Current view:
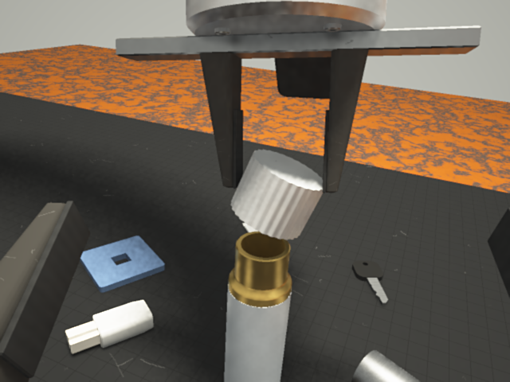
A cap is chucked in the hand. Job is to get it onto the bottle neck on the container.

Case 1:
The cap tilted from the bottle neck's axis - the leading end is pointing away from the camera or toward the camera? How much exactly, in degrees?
toward, 4 degrees
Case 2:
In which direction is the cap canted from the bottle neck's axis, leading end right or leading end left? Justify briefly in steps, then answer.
Leading end at [266, 216]
20 mm back along its center line: [289, 170]
If it were straight, that would be at [270, 167]
The difference has a component of 19.2 px right
At about 2.83 px/mm, that's 19.2 / 2.83 = 6.8 mm
Its tail end leans asin(6.8 / 20) = 20° that way, so its leading end points left
=> left
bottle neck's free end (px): [263, 244]
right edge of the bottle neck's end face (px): [289, 247]
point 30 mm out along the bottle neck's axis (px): [269, 173]
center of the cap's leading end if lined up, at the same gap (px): [265, 215]
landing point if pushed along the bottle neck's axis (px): [263, 245]
